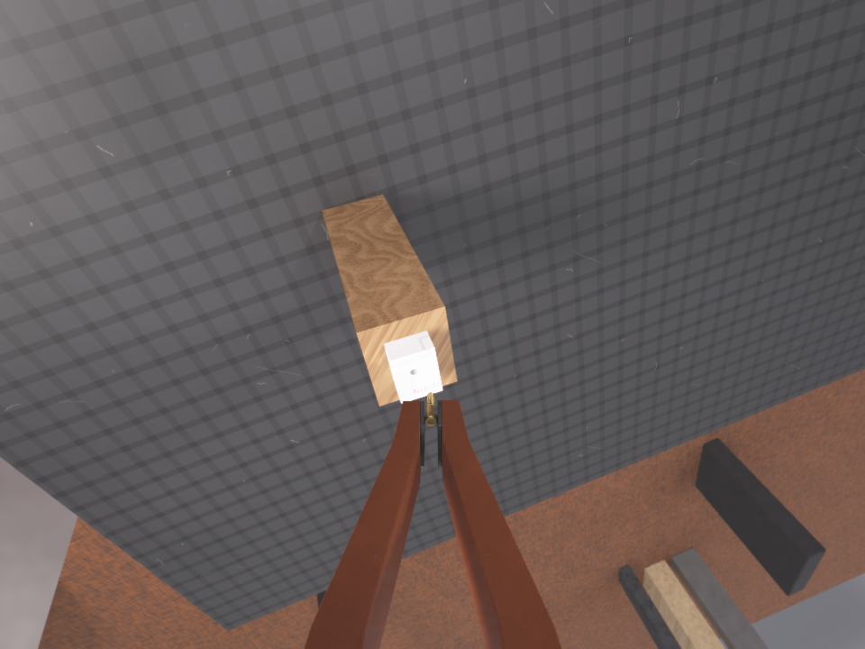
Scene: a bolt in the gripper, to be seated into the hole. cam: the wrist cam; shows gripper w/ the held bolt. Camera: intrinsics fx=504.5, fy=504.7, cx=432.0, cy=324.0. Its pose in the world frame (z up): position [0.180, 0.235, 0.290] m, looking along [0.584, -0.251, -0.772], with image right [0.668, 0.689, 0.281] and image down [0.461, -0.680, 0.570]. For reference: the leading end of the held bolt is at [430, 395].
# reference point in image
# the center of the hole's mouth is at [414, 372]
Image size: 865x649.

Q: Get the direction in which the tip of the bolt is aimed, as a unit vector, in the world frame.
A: [0.33, 0.06, -0.94]
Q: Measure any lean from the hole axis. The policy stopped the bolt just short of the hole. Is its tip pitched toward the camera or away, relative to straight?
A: Its tip is pitched away from the camera.
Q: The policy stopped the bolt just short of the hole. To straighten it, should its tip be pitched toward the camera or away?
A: Its tip should be pitched toward the camera.
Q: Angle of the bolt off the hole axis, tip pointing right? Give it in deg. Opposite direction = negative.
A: 12.1
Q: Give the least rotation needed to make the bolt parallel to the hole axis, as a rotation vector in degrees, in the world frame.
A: [-3, 19, 0]
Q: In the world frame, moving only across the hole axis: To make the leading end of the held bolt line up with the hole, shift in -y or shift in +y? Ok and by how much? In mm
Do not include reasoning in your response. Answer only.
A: -y, 4.1 mm
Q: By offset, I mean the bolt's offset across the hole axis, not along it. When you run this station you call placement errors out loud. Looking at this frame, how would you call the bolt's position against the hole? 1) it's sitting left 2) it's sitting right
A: 2
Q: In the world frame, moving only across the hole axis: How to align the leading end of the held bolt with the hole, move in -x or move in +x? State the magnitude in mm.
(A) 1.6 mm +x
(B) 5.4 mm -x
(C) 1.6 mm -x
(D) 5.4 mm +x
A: A
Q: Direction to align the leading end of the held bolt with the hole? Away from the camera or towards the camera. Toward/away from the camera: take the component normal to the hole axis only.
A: away
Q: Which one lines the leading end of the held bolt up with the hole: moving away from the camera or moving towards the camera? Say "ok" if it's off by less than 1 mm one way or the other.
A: away
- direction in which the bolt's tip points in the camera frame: [-0.01, -0.43, 0.90]
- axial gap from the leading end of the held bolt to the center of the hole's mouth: 19.0 mm
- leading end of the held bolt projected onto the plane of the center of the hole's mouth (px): [417, 363]
